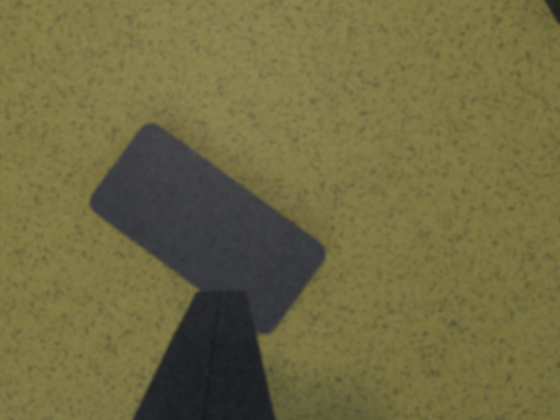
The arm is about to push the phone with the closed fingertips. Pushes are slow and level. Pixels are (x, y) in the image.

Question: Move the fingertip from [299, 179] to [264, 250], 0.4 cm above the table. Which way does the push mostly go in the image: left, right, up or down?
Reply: down

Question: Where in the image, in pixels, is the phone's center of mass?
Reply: [207, 226]

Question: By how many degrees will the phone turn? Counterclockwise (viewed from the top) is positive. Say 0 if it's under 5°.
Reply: -22
